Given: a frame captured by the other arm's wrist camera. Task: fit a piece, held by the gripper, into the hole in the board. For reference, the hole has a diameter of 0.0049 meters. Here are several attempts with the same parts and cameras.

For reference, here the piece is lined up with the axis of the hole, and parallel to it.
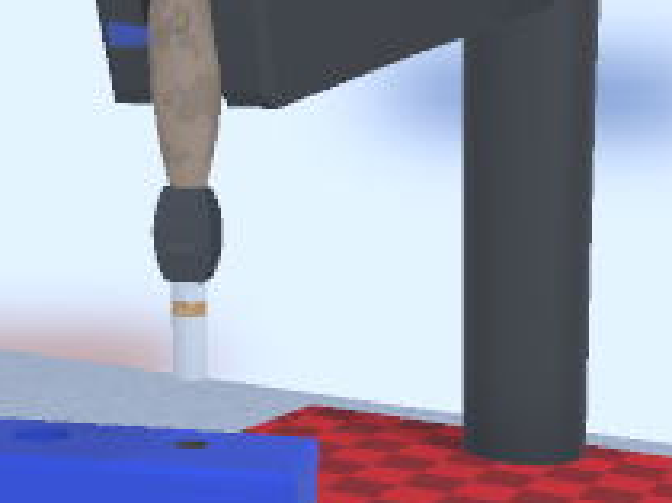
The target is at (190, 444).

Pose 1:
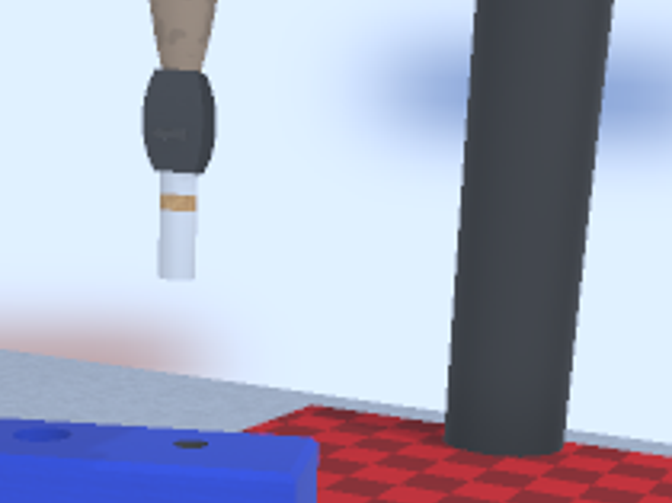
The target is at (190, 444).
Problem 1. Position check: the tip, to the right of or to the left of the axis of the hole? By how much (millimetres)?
1.6 mm left
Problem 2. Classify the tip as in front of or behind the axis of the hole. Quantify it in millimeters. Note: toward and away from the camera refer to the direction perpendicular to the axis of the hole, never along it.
3.7 mm in front
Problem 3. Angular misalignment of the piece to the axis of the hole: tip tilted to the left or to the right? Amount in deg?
2 degrees left
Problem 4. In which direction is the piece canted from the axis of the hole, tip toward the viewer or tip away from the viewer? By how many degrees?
1 degree toward
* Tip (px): (176, 278)

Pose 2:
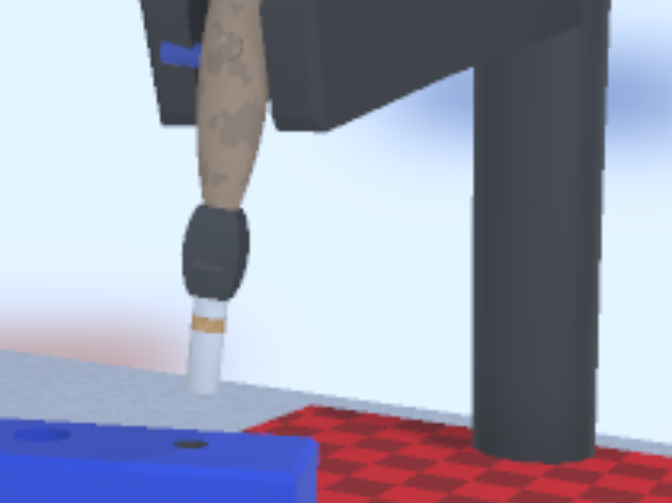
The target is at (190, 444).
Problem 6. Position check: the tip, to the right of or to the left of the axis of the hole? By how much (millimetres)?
1.6 mm right
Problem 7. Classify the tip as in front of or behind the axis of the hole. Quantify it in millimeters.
3.0 mm behind
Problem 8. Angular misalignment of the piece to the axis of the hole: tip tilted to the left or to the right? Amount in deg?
6 degrees left
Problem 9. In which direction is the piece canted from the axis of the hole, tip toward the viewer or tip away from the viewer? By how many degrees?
1 degree away
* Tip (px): (201, 390)

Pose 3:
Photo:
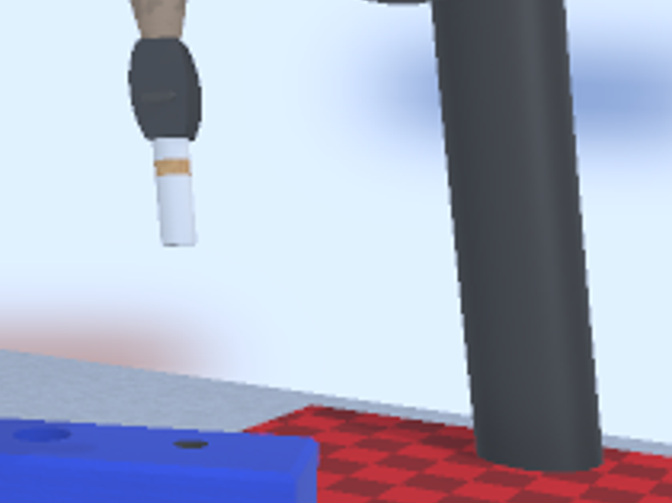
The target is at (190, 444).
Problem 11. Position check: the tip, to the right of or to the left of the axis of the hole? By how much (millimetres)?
1.2 mm left
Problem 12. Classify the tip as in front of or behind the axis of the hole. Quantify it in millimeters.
0.7 mm behind
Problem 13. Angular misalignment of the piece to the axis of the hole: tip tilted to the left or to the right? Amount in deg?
4 degrees right
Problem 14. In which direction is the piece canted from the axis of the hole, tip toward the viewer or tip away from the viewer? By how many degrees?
9 degrees toward
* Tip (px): (179, 244)

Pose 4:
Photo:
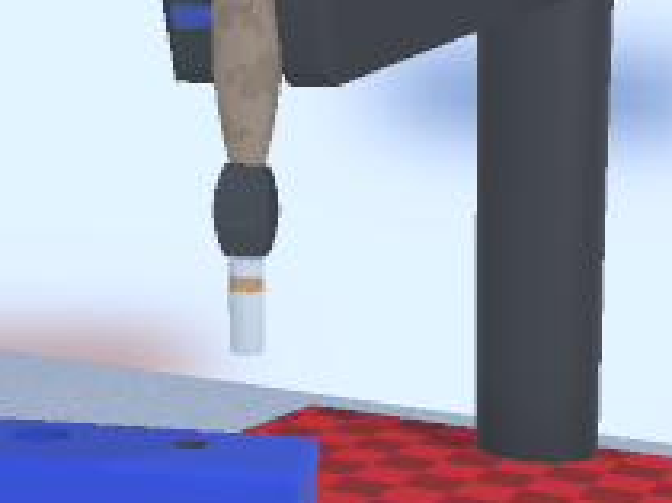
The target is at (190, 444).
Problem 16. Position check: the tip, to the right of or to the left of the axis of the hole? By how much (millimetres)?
7.7 mm right
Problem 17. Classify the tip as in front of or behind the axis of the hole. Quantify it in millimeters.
3.6 mm behind
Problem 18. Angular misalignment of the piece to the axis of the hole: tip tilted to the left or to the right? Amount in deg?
0 degrees
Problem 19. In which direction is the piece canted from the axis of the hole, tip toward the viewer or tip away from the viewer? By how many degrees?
1 degree toward
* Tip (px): (246, 352)

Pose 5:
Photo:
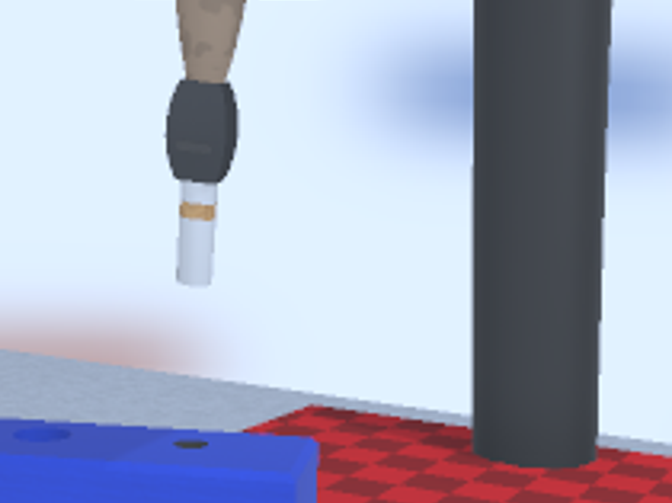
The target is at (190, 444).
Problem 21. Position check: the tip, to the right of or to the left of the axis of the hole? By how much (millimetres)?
0.6 mm right
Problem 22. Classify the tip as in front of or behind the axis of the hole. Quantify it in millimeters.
0.8 mm in front
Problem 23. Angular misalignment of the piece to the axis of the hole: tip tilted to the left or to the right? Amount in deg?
4 degrees left
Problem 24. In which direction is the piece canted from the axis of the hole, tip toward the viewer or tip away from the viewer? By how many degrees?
5 degrees away
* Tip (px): (193, 282)

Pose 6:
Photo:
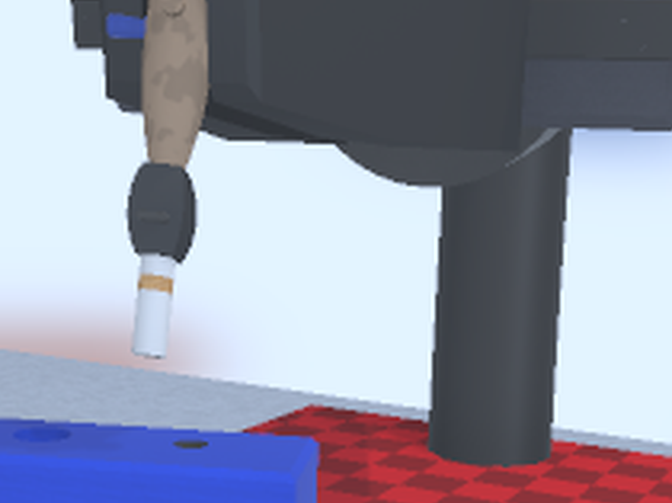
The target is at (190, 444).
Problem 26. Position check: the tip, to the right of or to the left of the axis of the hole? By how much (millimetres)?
5.5 mm left
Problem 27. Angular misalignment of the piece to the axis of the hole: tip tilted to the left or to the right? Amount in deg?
7 degrees left
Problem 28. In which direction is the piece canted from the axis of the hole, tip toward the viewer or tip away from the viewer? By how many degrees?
15 degrees toward
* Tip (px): (148, 355)

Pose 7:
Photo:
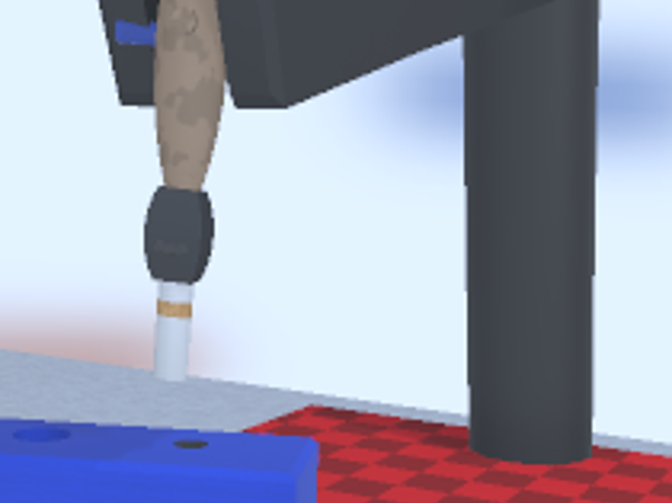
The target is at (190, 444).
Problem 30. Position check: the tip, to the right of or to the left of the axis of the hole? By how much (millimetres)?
2.7 mm left
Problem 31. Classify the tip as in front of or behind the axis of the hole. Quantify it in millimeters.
0.4 mm behind
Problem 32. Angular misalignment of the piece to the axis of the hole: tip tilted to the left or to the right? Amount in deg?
5 degrees left
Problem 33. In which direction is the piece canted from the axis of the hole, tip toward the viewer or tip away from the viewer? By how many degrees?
0 degrees
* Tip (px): (169, 377)
